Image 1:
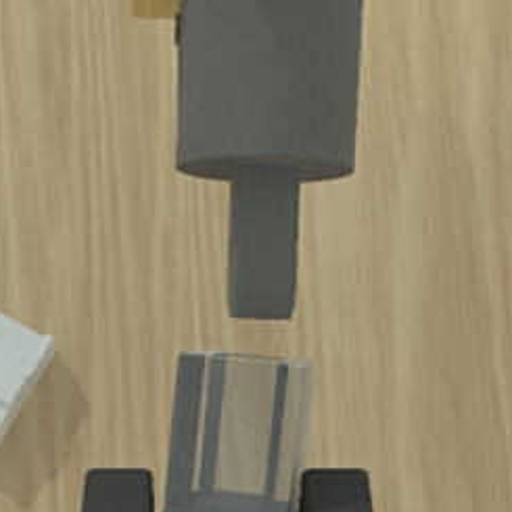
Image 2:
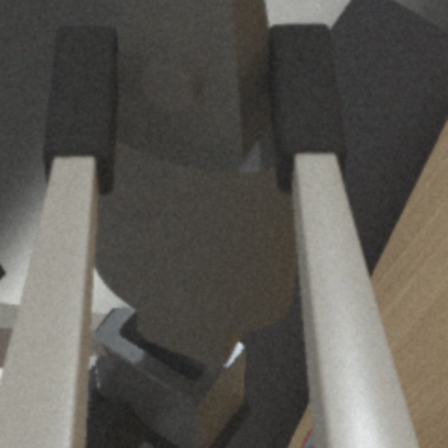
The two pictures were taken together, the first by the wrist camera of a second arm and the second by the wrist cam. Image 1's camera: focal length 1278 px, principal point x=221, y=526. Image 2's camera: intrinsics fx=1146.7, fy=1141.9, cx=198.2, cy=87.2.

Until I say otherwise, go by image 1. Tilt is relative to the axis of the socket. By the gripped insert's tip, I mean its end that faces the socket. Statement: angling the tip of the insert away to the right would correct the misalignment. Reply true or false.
false
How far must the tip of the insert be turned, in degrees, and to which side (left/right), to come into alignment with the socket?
3.9 degrees, left
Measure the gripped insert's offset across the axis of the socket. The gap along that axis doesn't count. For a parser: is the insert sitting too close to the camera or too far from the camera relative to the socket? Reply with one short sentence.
It is too far from the camera.
